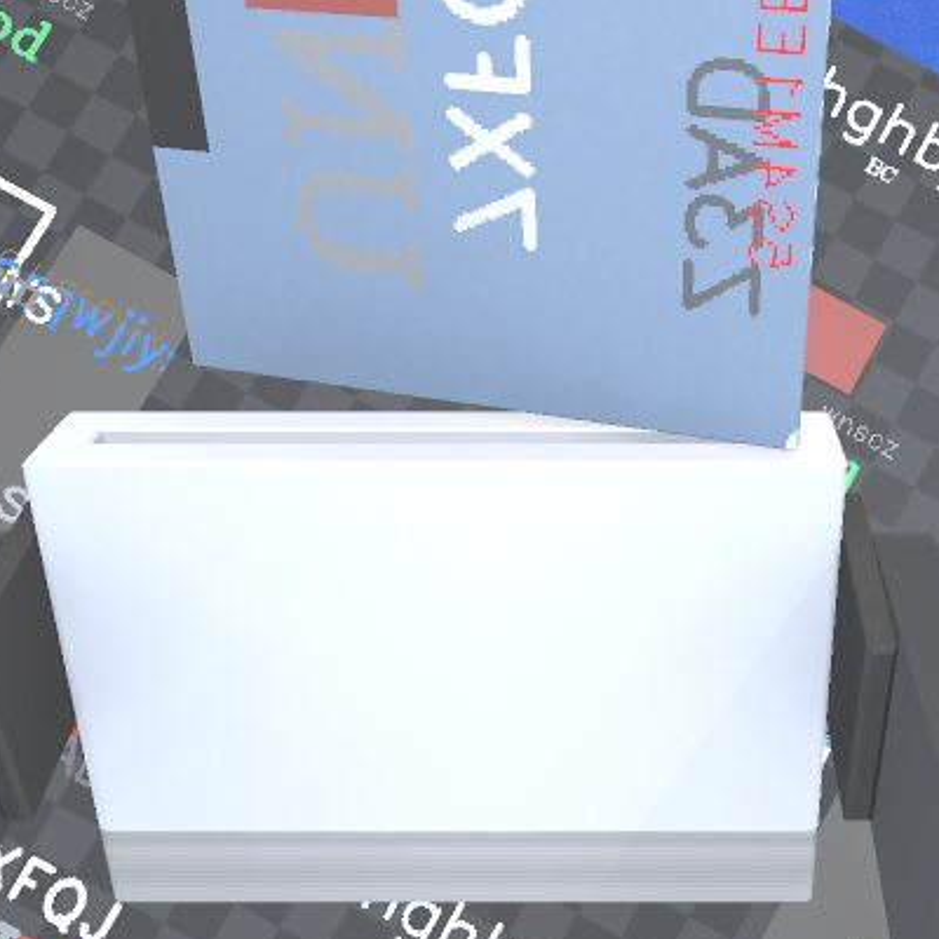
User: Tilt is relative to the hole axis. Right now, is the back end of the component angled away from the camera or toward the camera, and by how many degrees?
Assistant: Toward the camera, 6 degrees

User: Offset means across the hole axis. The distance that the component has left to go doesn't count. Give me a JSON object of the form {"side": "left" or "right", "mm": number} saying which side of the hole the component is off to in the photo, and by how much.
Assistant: {"side": "right", "mm": 3.3}

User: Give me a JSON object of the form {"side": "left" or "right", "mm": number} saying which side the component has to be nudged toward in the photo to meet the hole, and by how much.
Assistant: {"side": "left", "mm": 3.3}

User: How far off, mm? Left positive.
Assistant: -3.3 mm

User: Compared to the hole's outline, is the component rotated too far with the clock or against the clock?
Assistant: with

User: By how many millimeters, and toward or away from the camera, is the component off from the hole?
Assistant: 3.9 mm away from the camera.
